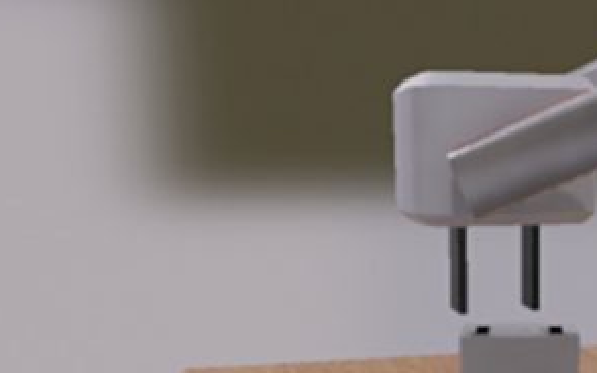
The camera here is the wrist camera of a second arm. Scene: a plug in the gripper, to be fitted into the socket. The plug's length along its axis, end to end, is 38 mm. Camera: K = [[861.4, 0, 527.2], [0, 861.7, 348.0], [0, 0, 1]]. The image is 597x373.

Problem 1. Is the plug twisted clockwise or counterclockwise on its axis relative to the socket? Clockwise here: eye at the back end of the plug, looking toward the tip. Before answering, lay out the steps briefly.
Across its tip, its midline runs from (454, 312) to (534, 308)
Matched to the socket, that would run from (453, 310) to (536, 310)
So it's rolled about 17° counterclockwise
Answer: counterclockwise
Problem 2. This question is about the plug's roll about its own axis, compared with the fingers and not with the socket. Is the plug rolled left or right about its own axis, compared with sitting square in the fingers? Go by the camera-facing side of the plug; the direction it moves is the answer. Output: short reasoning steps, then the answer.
Across its tip, its midline runs from (454, 312) to (534, 308)
Square in the fingers, that would run from (453, 310) to (536, 310)
So it's rolled about 17° right
Answer: right
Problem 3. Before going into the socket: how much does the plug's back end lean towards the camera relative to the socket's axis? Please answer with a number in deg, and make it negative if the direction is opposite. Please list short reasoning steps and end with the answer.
If it were straight, the plug would be seen about 80° from end-on
It's seen about 80° from end-on
Its back end leans 80 - 80 = 0°
Answer: 0
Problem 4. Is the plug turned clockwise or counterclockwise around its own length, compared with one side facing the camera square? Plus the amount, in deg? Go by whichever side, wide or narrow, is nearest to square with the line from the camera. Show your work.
Across its tip, its midline runs from (454, 312) to (534, 308)
Square to the camera, that would run from (453, 310) to (536, 310)
So it's rolled about 16° counterclockwise
Answer: 16° counterclockwise
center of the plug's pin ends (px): (495, 310)
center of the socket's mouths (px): (519, 330)
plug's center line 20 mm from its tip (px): (494, 192)
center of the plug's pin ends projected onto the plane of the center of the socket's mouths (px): (495, 330)
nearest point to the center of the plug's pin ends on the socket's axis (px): (519, 310)
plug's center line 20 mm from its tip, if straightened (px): (494, 192)
